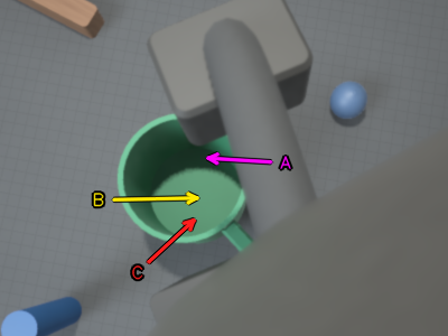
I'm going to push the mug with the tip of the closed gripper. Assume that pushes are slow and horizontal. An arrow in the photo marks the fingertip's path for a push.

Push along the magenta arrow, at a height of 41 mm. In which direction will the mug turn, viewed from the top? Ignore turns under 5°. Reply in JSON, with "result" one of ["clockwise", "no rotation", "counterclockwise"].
{"result": "counterclockwise"}
